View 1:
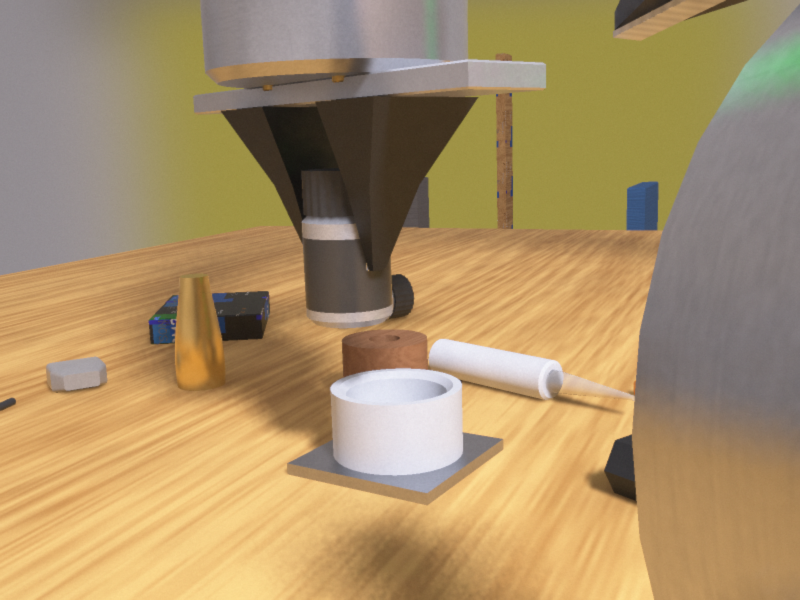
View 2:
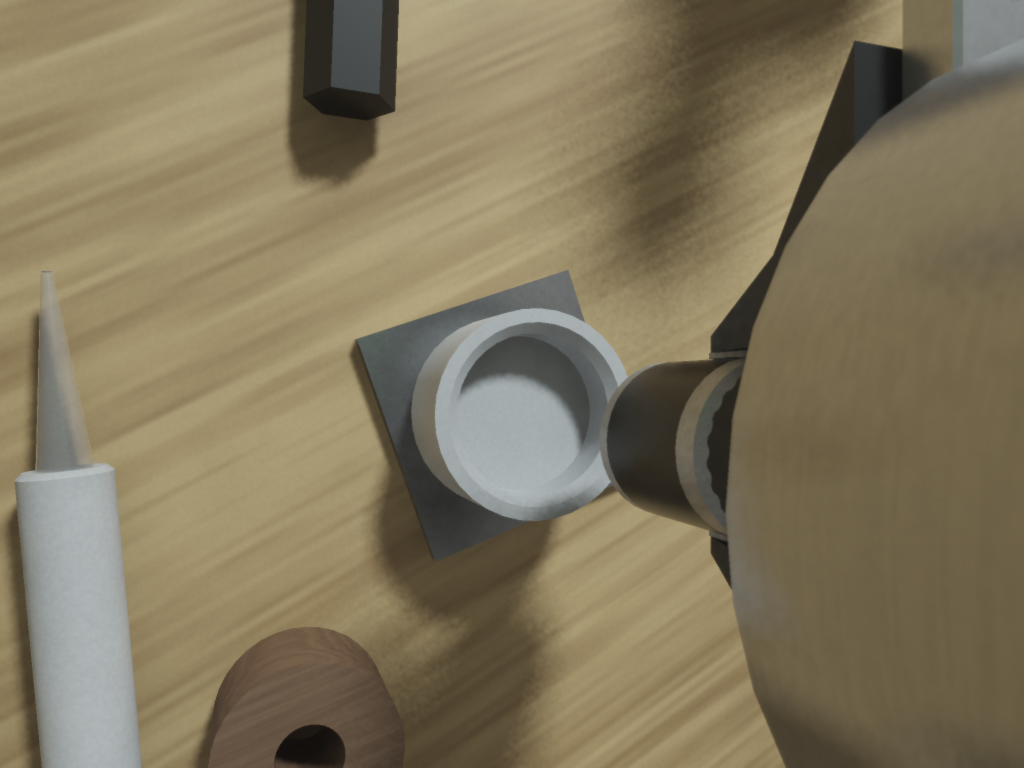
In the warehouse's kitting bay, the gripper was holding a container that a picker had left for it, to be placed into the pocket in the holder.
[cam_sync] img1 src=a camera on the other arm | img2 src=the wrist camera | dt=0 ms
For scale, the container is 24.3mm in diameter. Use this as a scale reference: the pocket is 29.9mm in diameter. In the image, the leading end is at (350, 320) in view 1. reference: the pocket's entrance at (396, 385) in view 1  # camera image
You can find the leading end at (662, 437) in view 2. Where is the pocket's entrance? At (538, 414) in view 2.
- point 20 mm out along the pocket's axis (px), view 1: (393, 319)
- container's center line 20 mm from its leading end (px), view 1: (346, 250)
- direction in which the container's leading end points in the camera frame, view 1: [0.03, 0.98, 0.18]
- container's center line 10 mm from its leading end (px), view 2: (695, 441)
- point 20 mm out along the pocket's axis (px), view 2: (583, 418)
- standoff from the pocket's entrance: 21 mm
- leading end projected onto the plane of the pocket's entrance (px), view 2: (605, 431)
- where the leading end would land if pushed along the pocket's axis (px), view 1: (353, 392)

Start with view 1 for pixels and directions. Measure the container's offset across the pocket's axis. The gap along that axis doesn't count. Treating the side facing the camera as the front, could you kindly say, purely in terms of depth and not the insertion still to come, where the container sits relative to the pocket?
In front of it

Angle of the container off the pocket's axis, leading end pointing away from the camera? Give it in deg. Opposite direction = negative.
0

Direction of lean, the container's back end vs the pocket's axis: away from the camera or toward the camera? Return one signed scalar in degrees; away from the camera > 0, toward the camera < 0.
0

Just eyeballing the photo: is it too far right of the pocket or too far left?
It's too far left.

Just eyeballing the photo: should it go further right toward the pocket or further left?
It should go further right.

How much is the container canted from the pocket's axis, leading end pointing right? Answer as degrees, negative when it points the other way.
0
